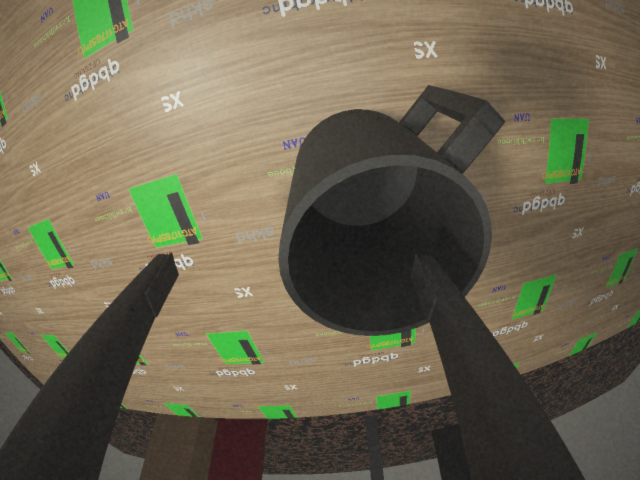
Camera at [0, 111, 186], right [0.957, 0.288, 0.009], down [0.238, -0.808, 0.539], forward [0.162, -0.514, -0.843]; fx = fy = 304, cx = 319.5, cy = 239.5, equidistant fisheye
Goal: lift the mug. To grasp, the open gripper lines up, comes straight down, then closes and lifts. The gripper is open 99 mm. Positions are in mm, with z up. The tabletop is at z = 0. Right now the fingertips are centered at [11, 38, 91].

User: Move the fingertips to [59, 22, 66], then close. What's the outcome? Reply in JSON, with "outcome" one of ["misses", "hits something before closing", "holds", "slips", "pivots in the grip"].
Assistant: {"outcome": "slips"}

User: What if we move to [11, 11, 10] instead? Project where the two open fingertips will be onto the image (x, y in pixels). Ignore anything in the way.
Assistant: [218, 224] and [363, 224]

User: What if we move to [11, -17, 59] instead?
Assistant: [194, 301] and [356, 304]

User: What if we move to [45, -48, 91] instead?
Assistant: [234, 382] and [394, 383]

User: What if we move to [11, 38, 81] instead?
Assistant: [183, 250] and [406, 251]
